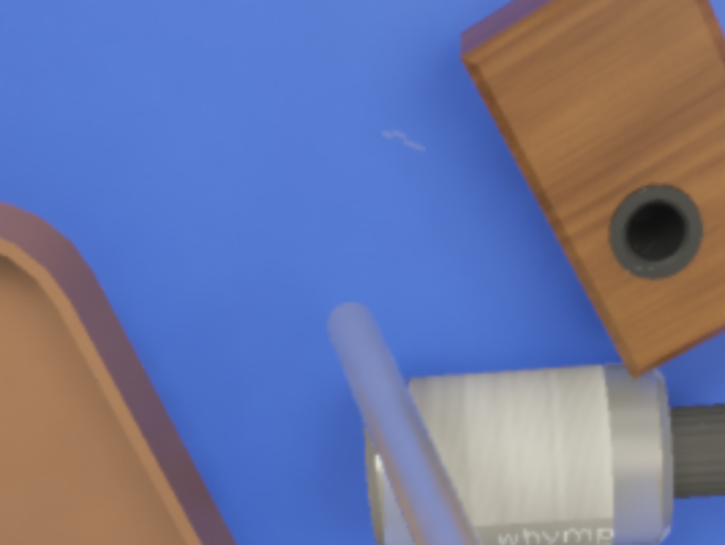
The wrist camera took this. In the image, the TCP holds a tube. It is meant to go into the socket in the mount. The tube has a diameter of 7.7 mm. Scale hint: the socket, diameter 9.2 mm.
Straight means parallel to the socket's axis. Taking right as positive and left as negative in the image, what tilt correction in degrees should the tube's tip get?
13.9°
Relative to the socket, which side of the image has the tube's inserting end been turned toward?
Left
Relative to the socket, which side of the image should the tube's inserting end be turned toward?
Right
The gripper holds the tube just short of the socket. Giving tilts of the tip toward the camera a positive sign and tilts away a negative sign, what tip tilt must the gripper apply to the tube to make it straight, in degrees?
-5.6°
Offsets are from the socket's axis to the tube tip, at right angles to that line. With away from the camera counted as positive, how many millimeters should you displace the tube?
-10.3 mm
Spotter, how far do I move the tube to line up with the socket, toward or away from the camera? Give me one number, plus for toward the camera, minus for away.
+10.3 mm
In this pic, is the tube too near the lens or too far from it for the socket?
Too far
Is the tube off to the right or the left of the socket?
It's off to the left.
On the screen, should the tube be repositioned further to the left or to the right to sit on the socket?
It should be repositioned further to the right.
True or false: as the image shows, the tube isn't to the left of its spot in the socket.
False
